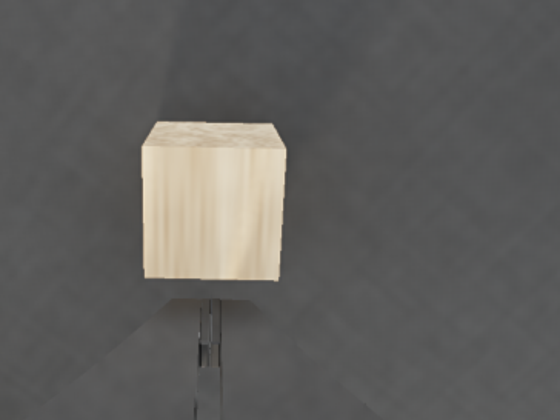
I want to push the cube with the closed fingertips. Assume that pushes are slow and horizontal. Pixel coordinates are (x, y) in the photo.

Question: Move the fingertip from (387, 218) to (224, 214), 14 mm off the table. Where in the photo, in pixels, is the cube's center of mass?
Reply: (213, 194)

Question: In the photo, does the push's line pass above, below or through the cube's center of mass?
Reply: Below it

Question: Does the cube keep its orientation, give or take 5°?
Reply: No
